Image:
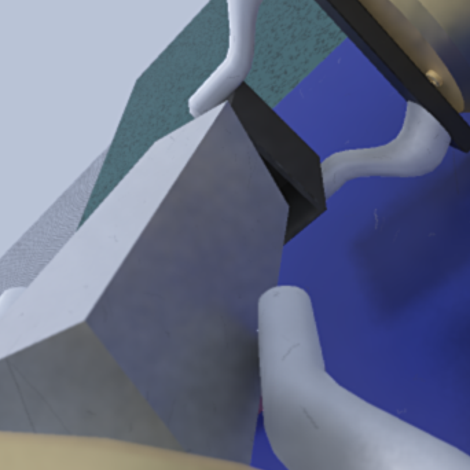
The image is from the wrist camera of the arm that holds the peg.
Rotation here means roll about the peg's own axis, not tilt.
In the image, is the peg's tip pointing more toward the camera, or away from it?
Away
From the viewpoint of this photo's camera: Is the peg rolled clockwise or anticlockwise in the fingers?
Anticlockwise
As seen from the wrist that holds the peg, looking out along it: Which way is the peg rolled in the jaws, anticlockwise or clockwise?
Anticlockwise
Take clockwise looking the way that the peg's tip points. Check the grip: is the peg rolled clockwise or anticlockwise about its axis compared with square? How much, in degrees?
Anticlockwise, 30.4 deg
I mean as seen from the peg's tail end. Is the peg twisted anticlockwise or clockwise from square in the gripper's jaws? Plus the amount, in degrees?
Anticlockwise, 30.4 deg
